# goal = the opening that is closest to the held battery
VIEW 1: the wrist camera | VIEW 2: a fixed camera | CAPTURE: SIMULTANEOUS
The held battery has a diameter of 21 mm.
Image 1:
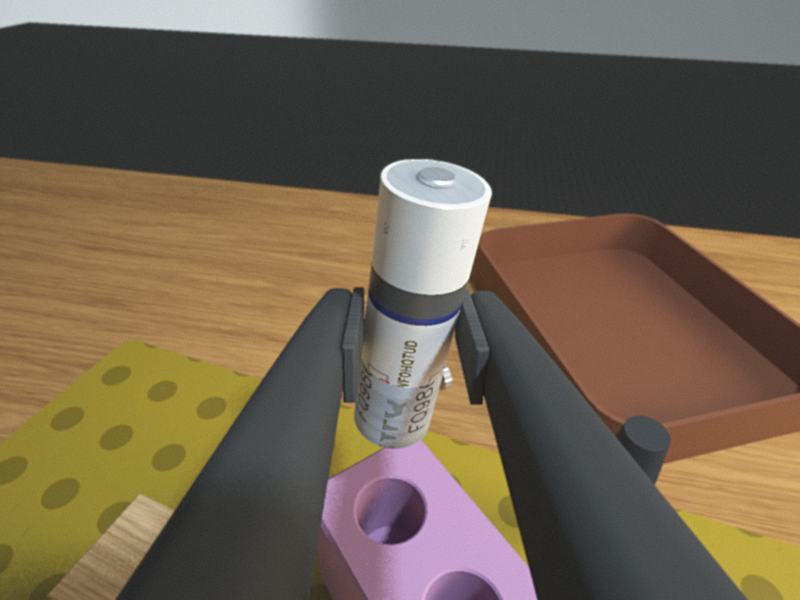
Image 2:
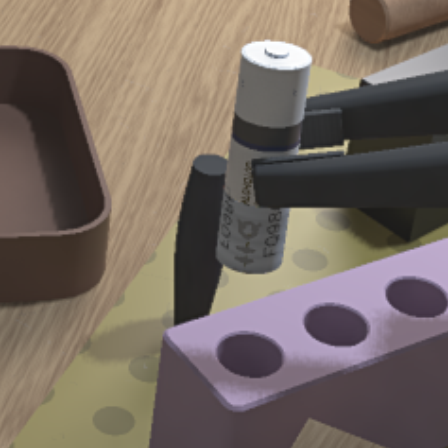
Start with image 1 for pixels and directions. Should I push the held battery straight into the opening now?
Not yet. Swing the held battery's upper end 7 degrees left, pivoting on its tip. Move the held battery 5 mm closer to the camera. Then guide it straight in.
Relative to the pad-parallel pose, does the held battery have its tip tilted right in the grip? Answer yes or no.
no
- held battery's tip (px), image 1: [391, 417]
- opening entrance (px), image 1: [390, 508]
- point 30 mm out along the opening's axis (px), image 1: [391, 452]
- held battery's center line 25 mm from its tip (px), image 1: [404, 352]
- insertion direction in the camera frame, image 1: [-0.02, 0.79, 0.62]
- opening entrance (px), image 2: [249, 354]
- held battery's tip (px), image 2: [249, 258]
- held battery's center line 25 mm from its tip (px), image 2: [258, 188]
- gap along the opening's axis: 39 mm
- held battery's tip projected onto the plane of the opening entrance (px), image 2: [234, 352]
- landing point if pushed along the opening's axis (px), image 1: [391, 493]
